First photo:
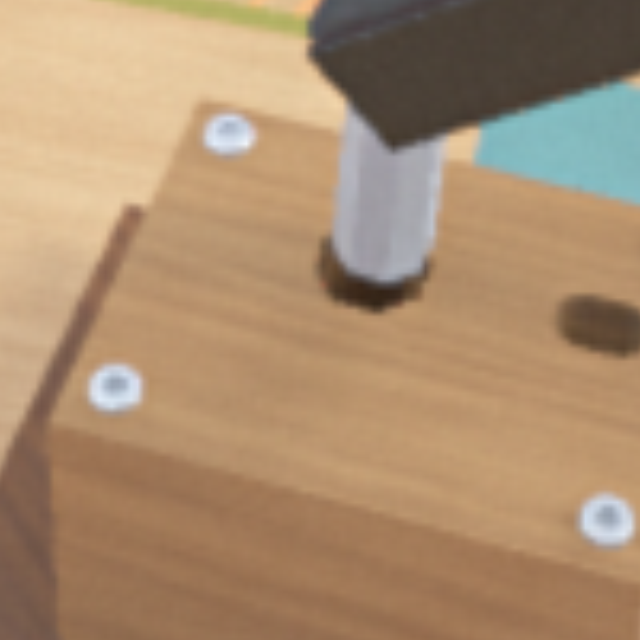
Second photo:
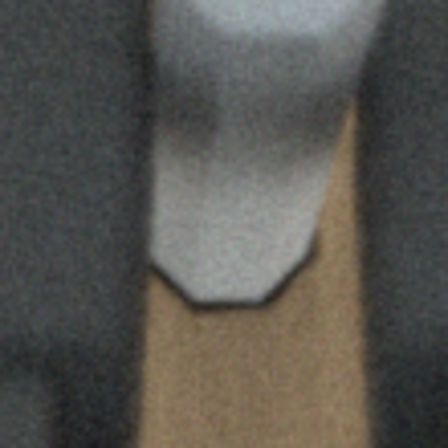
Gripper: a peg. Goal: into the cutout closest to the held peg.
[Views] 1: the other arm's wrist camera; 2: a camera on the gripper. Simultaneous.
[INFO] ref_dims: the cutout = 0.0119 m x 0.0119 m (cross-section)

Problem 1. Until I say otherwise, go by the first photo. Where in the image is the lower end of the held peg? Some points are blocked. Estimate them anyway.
x=382, y=243

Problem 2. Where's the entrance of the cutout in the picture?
x=372, y=266

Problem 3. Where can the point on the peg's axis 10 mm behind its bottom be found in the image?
x=389, y=181

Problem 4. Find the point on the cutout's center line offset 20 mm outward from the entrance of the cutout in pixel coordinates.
x=379, y=142

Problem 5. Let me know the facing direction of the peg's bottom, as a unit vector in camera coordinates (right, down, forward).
[-0.06, 0.78, 0.62]

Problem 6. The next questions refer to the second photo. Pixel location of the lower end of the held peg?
x=226, y=221

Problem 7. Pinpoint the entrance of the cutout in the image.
x=226, y=222

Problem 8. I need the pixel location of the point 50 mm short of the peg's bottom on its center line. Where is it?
x=260, y=13

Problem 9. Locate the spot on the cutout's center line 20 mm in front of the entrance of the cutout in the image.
x=230, y=145

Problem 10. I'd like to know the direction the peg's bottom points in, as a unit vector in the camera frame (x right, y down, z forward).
[-0.04, 0.31, 0.95]

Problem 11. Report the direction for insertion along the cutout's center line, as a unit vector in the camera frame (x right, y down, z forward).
[-0.02, 0.34, 0.94]

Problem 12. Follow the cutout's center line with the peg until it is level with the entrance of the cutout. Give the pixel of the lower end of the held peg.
x=226, y=236

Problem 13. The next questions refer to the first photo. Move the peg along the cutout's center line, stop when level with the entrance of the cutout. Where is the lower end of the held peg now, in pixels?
x=380, y=269

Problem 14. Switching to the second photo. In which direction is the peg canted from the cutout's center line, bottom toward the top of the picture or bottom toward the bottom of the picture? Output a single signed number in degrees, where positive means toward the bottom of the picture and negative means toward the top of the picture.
-1.8

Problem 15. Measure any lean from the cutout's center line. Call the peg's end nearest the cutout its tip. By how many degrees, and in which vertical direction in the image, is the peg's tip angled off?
1.8° up

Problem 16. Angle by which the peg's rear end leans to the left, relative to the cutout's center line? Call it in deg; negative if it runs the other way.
-1.3

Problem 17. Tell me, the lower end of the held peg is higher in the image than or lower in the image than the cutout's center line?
Lower

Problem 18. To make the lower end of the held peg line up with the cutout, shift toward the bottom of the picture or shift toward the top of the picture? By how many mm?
Up, 1 mm

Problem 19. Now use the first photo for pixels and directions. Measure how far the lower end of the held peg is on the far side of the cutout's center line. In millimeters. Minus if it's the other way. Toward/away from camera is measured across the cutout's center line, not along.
0

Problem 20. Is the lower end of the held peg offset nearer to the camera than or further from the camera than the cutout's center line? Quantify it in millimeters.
0 mm
